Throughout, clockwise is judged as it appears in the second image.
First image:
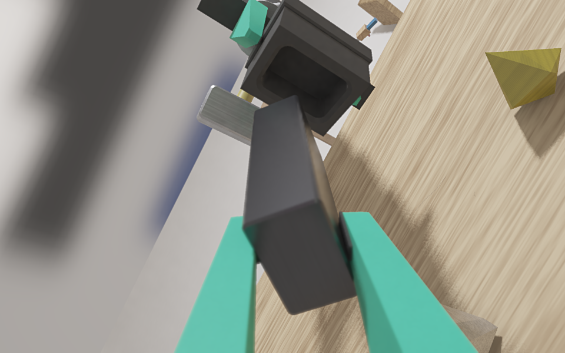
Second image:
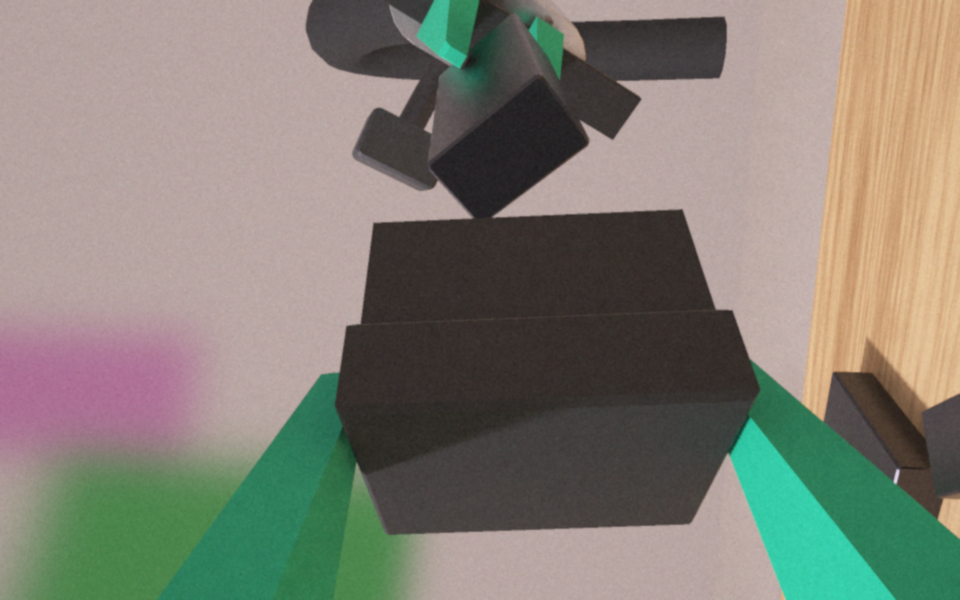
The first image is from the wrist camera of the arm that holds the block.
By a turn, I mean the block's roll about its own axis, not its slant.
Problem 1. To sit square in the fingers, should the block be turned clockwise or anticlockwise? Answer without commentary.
anticlockwise
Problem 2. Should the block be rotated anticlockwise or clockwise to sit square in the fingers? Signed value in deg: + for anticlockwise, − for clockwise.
21
